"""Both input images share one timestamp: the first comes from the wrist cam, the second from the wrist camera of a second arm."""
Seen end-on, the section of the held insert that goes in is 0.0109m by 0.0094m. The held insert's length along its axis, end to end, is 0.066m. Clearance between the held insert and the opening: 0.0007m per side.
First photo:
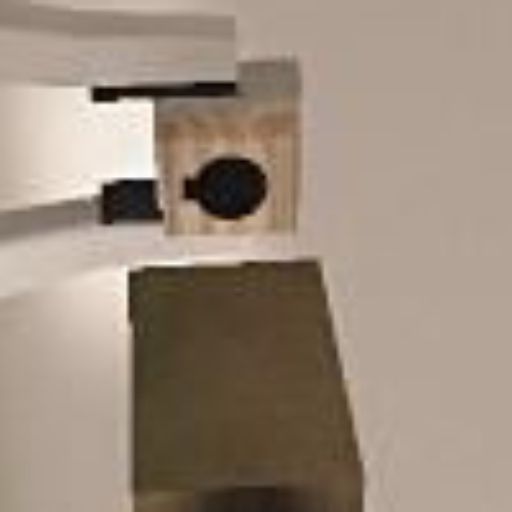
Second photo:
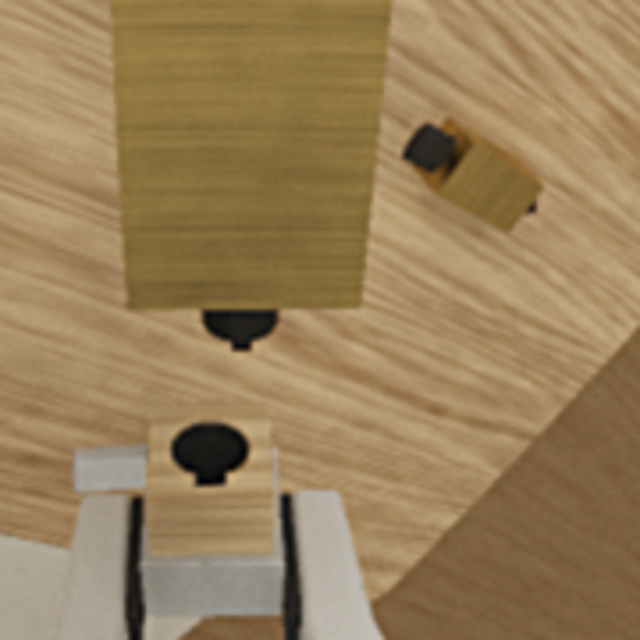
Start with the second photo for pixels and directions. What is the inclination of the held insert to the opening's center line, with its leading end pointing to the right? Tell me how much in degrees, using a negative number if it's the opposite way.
0
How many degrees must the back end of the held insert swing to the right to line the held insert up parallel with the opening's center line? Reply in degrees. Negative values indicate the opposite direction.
0
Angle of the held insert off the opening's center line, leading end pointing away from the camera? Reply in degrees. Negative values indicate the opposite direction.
-2
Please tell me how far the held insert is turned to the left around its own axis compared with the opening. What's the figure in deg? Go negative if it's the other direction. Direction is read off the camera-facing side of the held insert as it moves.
0
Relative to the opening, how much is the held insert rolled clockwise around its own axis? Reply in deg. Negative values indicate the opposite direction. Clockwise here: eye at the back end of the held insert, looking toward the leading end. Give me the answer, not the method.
0
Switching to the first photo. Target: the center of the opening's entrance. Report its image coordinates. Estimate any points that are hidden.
(230, 188)
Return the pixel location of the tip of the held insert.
(221, 298)
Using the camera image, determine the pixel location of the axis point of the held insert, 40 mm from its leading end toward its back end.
(242, 498)
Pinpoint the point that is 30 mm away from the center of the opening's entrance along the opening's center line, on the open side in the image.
(236, 303)
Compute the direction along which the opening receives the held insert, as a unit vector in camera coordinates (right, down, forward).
[-0.10, -0.66, 0.74]
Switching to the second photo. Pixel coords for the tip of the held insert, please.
(239, 322)
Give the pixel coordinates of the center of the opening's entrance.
(210, 448)
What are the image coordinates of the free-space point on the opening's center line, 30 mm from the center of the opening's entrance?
(208, 268)
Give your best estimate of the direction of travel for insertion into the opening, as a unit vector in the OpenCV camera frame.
[-0.04, 0.73, 0.69]
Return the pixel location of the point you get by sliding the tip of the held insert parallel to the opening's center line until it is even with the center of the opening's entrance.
(237, 457)
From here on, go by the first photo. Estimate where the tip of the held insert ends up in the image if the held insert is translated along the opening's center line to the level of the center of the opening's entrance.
(218, 210)
